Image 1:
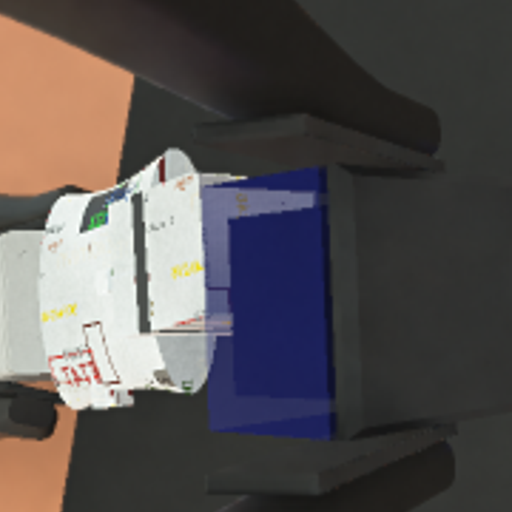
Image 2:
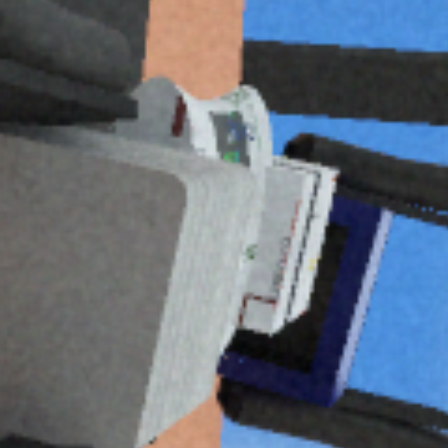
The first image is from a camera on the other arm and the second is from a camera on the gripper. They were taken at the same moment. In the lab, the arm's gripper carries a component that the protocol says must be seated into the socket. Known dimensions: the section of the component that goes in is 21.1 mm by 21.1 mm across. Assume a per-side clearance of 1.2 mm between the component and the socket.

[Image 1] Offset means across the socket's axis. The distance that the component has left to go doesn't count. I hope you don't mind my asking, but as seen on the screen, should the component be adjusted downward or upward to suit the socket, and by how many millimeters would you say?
Downward, 8.6 mm
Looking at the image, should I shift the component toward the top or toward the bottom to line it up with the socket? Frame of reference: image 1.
Shift it toward the bottom of the image.
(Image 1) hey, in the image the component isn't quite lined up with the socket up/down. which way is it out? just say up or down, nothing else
up
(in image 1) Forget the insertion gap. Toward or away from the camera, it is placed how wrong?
Too far away from the camera
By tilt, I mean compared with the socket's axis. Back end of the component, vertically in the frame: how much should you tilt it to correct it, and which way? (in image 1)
6°, up
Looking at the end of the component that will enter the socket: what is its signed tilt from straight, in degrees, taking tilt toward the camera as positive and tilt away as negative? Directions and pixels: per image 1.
2°
